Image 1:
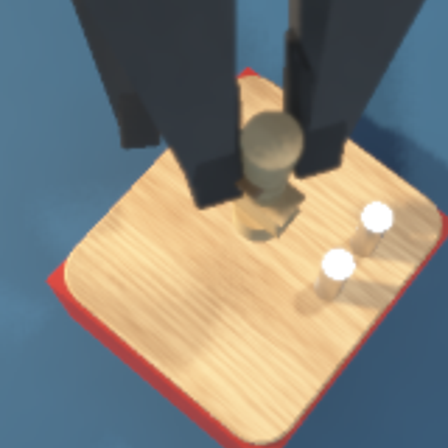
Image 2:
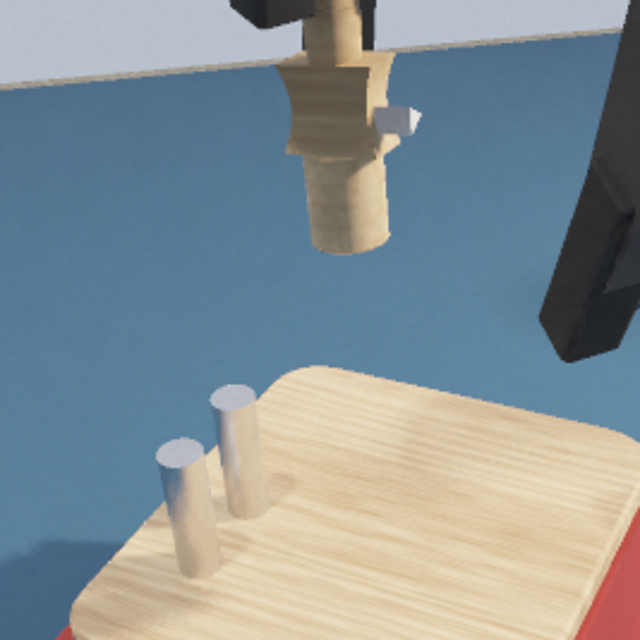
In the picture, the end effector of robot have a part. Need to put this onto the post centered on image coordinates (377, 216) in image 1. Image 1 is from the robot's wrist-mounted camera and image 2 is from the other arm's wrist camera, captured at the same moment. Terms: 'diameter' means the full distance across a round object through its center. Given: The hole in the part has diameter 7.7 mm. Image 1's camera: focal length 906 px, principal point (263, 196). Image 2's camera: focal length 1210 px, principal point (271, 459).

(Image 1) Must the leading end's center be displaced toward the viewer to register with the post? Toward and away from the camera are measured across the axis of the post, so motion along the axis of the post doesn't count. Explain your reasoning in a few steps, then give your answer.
Image 1: leading end at (258, 216), post at (377, 216)
Image 2: leading end at (350, 240), post at (179, 452)
Let g be the gap along the axis, d the offset away from image 1's camera, and s the offset to the right in image 1
s ≈ -26.4 mm
In image 1 it looks -11.7 mm out along the axis: 0.36 g + 0.92 d + 0.15 s = -11.7
In image 2 it looks 26.9 mm out along the axis: 0.8 g - 0.57 d + 0.19 s = 26.9
Solving: g = 26.5 mm, d = -18.8 mm
So: No
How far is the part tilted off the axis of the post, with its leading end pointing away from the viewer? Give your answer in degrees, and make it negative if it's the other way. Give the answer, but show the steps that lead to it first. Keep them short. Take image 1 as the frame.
If it were straight, the part would be seen about 19° from end-on
It's seen about 12° from end-on
Its tail end leans 19 - 12 = 7° toward the viewer, so its leading end points away from the viewer
So: 7
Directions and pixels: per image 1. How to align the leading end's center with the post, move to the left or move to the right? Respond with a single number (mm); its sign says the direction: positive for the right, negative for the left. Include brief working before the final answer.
Leading end at (258, 216), post at (377, 216)
Gap along the axis ≈ 26.6 mm
Pushed straight on, it lands at (254, 251)
Its miss has a component of 105.9 px to the left
Scale that way ≈ 4.01 px/mm
Offset = 105.9 / 4.01 = 26.4 mm
So: 26.4
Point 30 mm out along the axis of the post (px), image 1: (399, 173)
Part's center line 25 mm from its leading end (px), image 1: (263, 189)
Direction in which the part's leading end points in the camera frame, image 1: [-0.04, 0.23, 0.97]
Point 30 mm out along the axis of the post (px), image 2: (148, 286)
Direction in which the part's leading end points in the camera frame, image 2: [0.11, 0.85, 0.51]
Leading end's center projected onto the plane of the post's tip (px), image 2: (360, 384)
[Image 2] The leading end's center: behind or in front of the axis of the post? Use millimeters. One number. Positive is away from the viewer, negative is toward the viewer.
12.4
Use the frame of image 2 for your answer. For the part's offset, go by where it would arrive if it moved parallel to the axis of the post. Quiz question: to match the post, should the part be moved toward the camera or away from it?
Toward it
